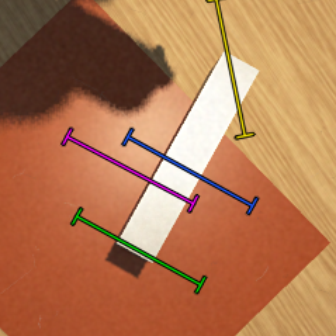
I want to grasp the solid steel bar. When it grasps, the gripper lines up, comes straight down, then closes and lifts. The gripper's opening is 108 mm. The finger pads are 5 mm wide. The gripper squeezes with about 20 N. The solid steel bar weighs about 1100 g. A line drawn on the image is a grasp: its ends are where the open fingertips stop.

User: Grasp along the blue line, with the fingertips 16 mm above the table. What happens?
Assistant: It's held firmly, and lifts cleanly.
